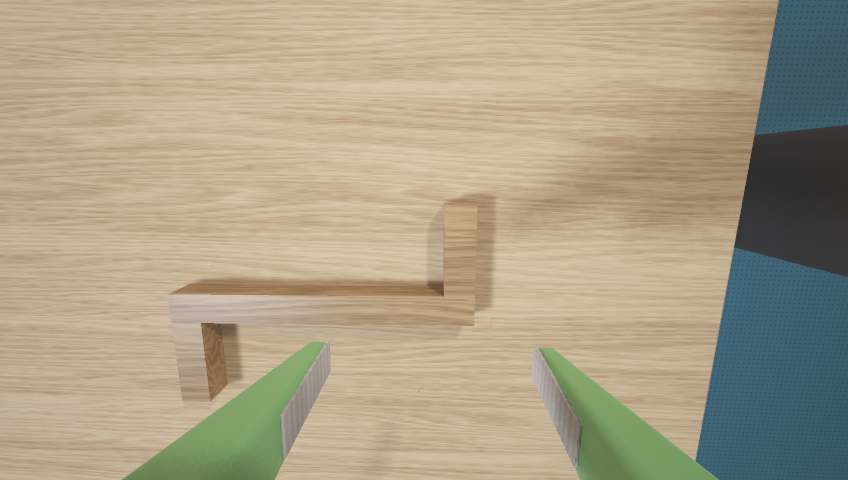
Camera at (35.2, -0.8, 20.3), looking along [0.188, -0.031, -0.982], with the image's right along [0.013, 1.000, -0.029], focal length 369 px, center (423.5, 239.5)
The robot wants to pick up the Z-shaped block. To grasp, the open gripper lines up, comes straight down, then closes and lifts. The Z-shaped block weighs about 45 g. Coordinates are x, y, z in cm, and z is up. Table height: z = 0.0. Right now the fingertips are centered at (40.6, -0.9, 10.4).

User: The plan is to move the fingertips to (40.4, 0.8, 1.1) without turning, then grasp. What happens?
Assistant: It's held firmly, and lifts cleanly.

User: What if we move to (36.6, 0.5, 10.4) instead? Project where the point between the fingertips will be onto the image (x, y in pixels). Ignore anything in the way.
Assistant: (484, 222)

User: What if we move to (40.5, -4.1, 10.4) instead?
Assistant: (323, 355)

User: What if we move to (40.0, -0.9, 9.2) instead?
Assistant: (431, 323)
